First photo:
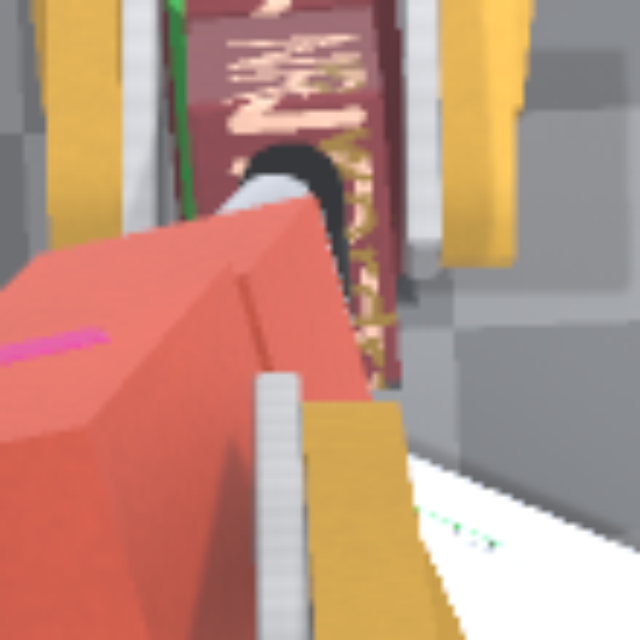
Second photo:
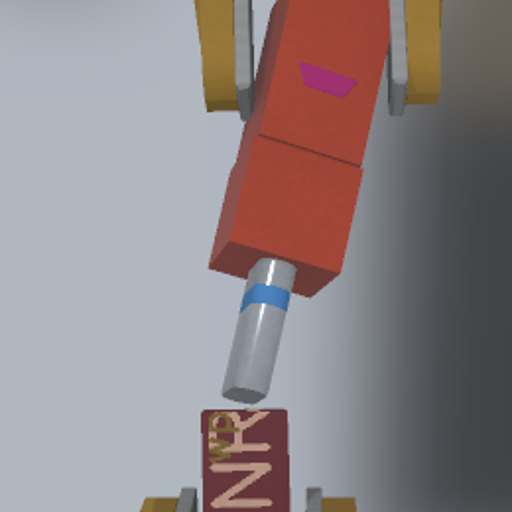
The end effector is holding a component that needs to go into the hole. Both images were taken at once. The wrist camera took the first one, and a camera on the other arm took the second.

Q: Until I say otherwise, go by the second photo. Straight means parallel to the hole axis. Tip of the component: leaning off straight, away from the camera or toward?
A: Away
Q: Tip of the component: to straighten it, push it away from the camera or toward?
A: Toward
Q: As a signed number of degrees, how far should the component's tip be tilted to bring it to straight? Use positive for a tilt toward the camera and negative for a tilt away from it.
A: +2.3°
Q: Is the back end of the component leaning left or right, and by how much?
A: Right, 14.1°
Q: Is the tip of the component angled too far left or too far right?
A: Too far left
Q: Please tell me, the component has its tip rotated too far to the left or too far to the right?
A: Too far to the left.
